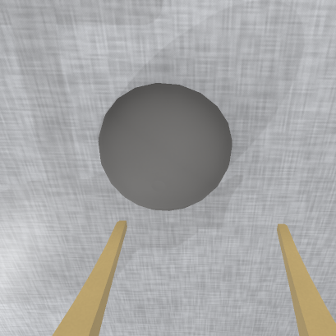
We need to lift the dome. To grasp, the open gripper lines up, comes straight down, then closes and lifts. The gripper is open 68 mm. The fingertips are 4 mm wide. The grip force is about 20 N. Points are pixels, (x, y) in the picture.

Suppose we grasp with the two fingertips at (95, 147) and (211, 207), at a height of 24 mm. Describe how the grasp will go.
It slips out of the fingers as they lift.
